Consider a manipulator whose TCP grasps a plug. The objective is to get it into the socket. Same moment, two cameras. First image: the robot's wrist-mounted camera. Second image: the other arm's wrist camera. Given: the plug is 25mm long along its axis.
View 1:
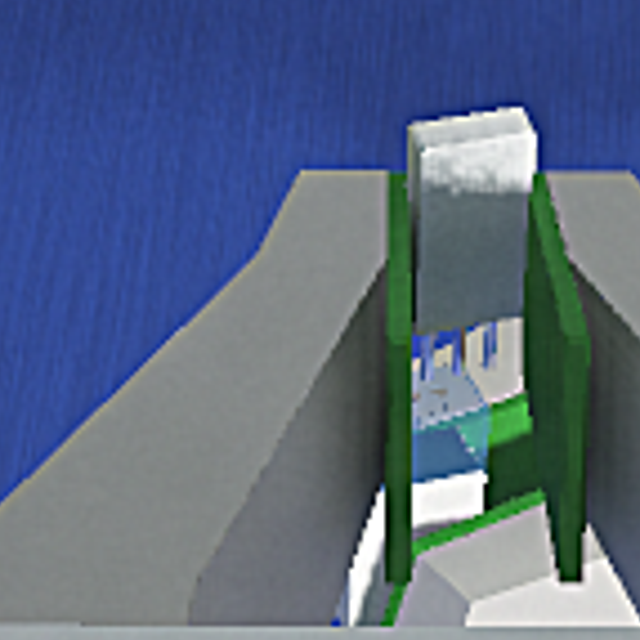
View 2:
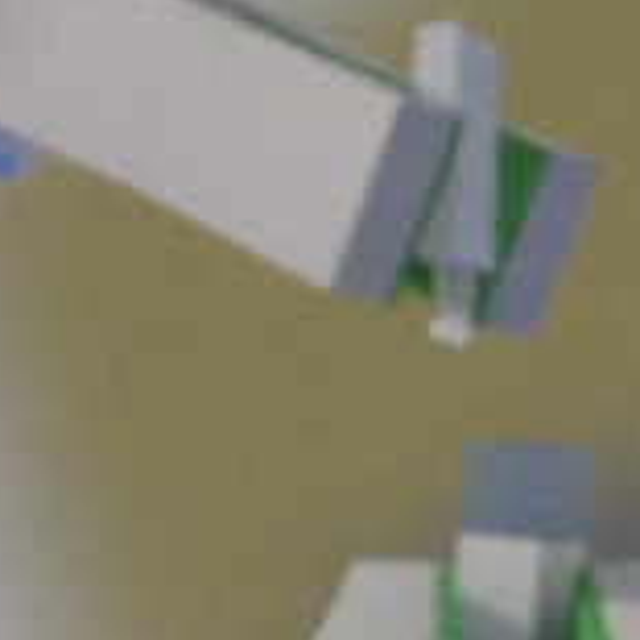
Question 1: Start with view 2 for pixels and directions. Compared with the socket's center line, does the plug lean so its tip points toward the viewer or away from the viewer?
Toward

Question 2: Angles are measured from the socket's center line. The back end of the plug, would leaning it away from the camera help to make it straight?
No

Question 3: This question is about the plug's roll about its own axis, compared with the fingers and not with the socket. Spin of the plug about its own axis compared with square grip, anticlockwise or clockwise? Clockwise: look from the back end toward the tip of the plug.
Anticlockwise

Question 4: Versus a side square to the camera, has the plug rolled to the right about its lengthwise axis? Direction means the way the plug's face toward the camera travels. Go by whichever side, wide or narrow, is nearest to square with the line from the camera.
No

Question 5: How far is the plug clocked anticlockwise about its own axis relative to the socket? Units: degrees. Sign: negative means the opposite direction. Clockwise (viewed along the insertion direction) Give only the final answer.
-3.3

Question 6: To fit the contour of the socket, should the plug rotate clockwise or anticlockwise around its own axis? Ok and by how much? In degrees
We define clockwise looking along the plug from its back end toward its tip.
Anticlockwise, 3.3 degrees

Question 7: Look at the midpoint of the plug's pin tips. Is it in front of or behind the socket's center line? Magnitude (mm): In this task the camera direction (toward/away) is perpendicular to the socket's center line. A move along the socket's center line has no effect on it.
Behind, 1.8 mm

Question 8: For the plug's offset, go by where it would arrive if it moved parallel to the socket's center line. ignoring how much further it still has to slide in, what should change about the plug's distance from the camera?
make it closer

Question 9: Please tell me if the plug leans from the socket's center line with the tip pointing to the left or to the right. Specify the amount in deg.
Right, 3.5 degrees

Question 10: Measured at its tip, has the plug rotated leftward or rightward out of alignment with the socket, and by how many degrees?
Rightward, 3.5°
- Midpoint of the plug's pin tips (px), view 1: [457, 371]
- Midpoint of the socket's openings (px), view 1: [411, 395]
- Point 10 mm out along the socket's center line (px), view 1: [417, 300]
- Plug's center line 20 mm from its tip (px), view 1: [469, 177]
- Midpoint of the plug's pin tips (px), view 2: [452, 340]
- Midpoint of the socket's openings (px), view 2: [531, 446]
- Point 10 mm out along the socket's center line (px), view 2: [541, 321]
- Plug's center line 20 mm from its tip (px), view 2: [457, 95]
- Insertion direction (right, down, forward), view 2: [-0.08, 1.00, 0.03]
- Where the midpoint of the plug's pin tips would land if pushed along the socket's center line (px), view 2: [444, 440]
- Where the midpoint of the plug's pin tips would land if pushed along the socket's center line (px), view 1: [451, 448]
